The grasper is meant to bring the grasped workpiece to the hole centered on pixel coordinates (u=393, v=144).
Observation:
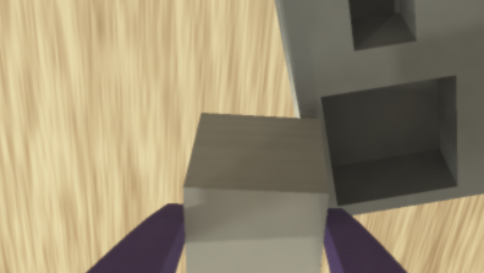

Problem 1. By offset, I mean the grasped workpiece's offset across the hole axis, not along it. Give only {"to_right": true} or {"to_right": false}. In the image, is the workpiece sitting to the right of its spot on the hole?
{"to_right": false}

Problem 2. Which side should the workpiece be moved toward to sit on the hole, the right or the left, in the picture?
right

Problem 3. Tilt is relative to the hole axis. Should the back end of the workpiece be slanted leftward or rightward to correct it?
It should be slanted rightward.

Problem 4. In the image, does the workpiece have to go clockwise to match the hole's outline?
No.

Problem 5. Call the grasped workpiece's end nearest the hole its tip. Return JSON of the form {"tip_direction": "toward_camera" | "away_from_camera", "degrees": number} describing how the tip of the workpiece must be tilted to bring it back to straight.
{"tip_direction": "toward_camera", "degrees": 2}
